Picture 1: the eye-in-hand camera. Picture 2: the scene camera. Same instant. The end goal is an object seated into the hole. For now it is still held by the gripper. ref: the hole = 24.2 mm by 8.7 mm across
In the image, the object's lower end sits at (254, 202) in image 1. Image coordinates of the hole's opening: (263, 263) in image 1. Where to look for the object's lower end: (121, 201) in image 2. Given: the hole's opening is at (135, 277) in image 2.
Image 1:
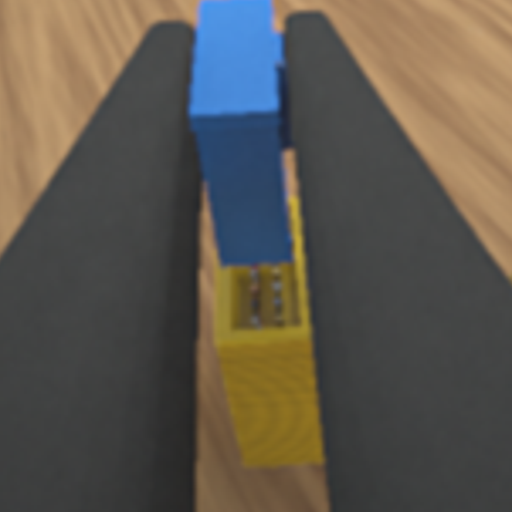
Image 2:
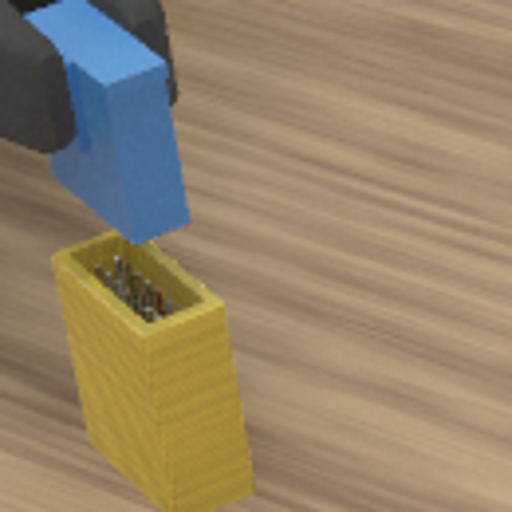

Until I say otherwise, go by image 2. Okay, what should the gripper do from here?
It's lined up and straight, so guide it straight in.
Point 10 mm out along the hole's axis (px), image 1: (255, 210)
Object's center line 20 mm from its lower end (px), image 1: (237, 75)
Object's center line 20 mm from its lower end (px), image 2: (95, 65)
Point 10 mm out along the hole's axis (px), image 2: (123, 211)
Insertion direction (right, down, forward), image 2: [0.12, 0.75, 0.65]
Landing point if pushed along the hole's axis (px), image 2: (135, 277)
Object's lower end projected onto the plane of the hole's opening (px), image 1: (263, 263)

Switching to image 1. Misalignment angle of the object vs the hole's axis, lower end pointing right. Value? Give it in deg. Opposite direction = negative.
0
